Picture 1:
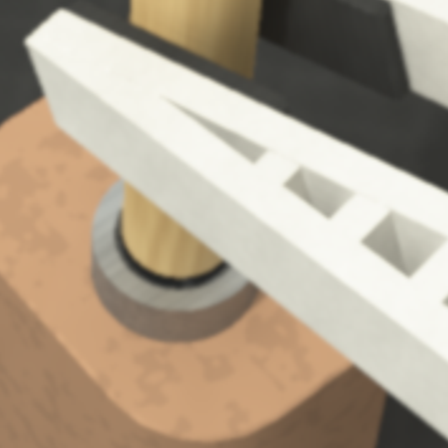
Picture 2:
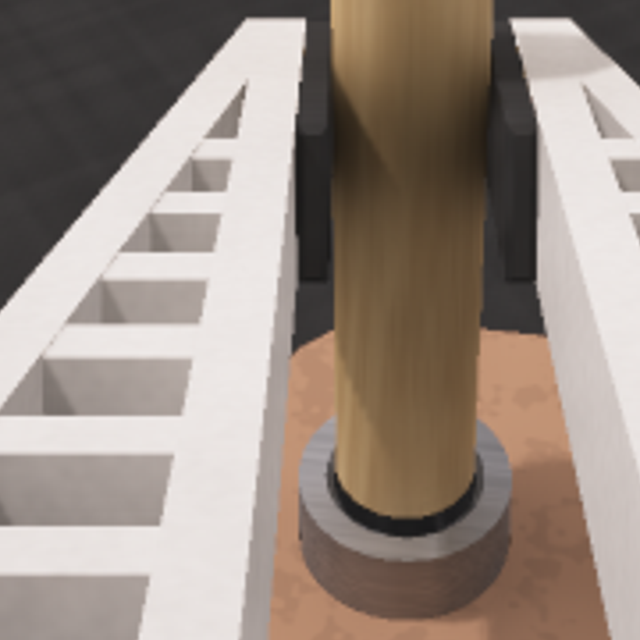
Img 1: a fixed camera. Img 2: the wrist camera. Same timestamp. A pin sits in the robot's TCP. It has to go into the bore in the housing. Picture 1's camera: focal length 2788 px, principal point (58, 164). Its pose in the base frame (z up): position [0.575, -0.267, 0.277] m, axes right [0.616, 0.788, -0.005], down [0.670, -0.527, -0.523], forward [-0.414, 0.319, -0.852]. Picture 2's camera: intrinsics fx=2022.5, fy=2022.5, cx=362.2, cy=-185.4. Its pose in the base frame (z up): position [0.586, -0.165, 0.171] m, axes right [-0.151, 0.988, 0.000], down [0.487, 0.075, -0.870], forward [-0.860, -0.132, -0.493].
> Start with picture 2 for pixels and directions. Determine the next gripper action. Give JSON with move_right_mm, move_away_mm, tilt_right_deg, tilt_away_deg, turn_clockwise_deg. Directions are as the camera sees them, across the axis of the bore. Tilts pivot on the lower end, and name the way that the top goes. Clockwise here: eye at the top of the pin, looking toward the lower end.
{"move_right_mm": 0.0, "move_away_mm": 0.0, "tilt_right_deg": 0, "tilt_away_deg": 0, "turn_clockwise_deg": 0}
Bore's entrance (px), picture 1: (178, 234)
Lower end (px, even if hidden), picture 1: (178, 233)
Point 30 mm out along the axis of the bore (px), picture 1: (189, 54)
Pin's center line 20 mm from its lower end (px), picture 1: (187, 118)
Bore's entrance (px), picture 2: (405, 474)
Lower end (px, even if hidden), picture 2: (405, 472)
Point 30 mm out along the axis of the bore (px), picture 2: (409, 163)
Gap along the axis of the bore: 0 mm
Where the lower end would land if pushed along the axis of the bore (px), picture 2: (405, 474)
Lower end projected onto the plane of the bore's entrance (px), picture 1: (178, 234)
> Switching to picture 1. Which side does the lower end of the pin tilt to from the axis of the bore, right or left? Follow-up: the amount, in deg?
0.3 degrees left
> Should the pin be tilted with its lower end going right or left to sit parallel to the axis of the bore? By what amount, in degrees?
0.3 degrees right
